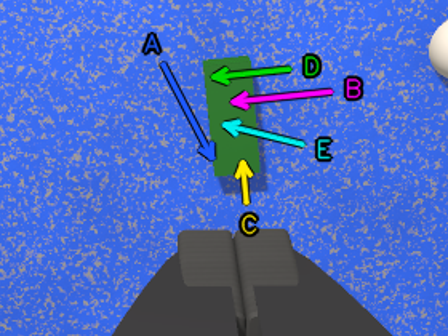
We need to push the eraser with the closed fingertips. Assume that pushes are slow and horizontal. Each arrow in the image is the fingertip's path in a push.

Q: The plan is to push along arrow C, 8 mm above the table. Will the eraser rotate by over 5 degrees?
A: No.
